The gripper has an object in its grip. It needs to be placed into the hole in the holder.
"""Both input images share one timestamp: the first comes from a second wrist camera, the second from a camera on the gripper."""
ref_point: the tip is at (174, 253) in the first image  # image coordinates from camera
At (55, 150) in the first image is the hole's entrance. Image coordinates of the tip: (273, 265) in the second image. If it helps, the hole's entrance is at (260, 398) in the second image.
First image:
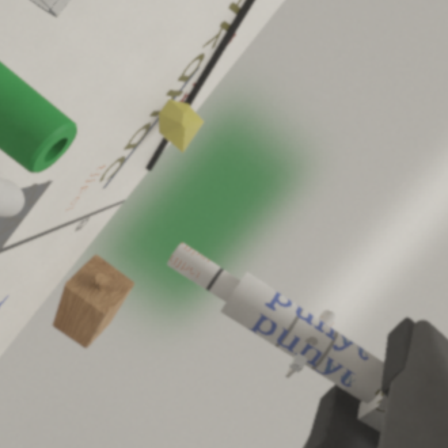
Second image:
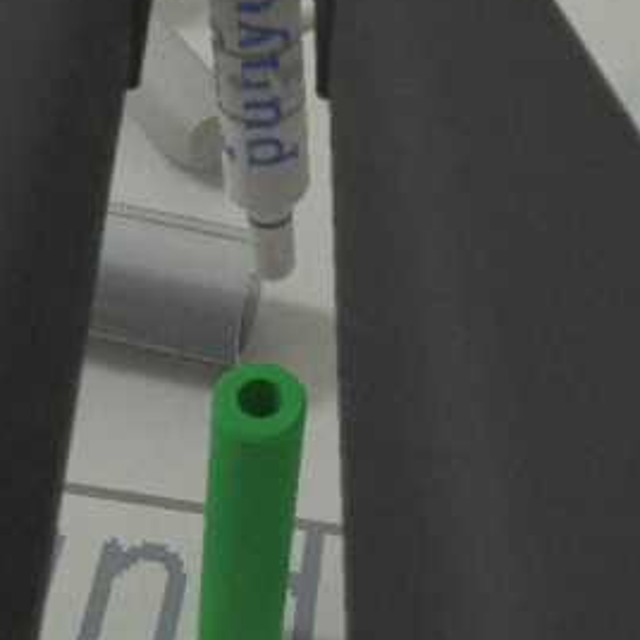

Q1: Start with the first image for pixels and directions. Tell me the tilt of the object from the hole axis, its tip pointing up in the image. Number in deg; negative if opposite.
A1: -6
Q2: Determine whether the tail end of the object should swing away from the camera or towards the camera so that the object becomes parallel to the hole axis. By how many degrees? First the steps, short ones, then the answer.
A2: Tip at (174, 253)
30 mm back along its center line: (359, 372)
If it were straight, that would be at (345, 388)
The difference has a component of 2.8 px towards the camera
At about 1.81 px/mm, that's 2.8 / 1.81 = 1.5 mm
Its tail end leans asin(1.5 / 30) = 3° that way, so its tip points away from the camera
=> 3° away
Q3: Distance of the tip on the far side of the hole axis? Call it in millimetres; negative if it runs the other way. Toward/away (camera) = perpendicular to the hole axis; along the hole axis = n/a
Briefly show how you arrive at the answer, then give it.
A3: The first image: tip at (174, 253), hole at (55, 150)
The second image: tip at (273, 265), hole at (260, 398)
Let g be the gap along the axis, d the offset away from the first image's camera, and s the offset downward in the first image
s ≈ 1.0 mm
In the first image it looks 17.2 mm out along the axis: 0.97 g + 0.25 d = 17.2
In the second image it looks 9.9 mm out along the axis: 0.63 g + 0.71 d - 0.31 s = 9.9
Solving: g = 18.2 mm, d = -1.8 mm
=> -1.8
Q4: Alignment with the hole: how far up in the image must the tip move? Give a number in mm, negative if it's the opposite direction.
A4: 1.0
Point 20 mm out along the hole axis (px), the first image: (191, 257)
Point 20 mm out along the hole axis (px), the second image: (274, 230)
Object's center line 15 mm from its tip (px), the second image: (263, 120)
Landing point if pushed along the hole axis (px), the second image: (259, 418)
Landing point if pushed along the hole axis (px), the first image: (47, 152)
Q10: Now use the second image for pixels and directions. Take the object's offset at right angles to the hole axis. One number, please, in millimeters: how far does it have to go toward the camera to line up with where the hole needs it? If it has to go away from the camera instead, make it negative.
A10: -2.0 mm
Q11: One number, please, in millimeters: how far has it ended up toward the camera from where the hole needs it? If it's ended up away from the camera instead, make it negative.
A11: +2.0 mm
